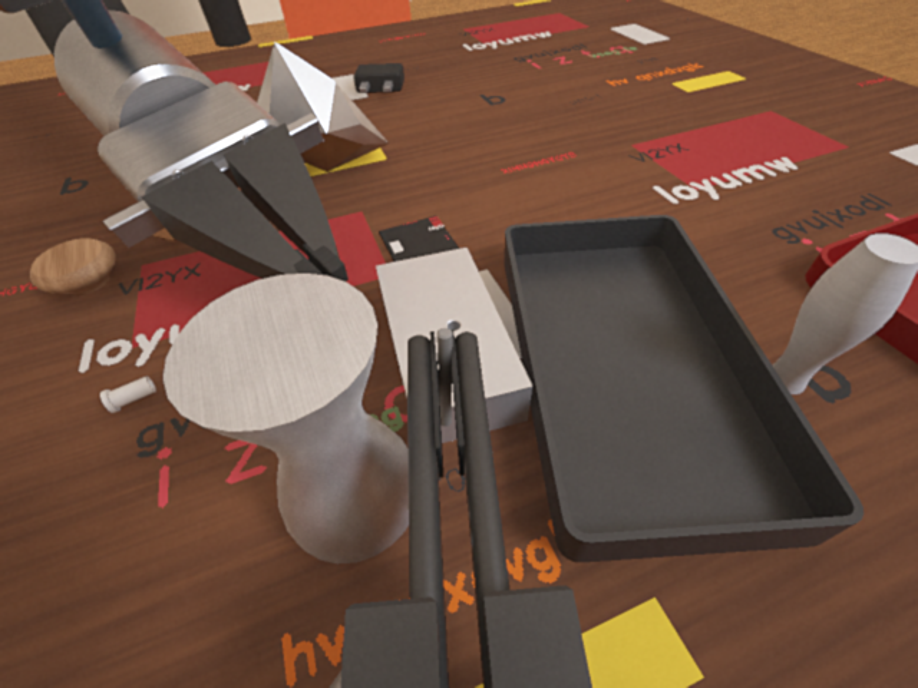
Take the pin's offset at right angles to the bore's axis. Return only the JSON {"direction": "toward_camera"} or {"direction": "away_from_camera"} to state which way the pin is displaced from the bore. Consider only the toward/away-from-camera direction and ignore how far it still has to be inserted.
{"direction": "toward_camera"}
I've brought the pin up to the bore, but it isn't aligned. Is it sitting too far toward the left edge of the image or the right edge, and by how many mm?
The left edge, 7 mm
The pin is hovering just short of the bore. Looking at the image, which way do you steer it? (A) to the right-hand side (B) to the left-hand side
A
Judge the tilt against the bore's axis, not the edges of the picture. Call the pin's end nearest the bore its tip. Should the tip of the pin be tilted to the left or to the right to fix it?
The tip should be tilted to the right.
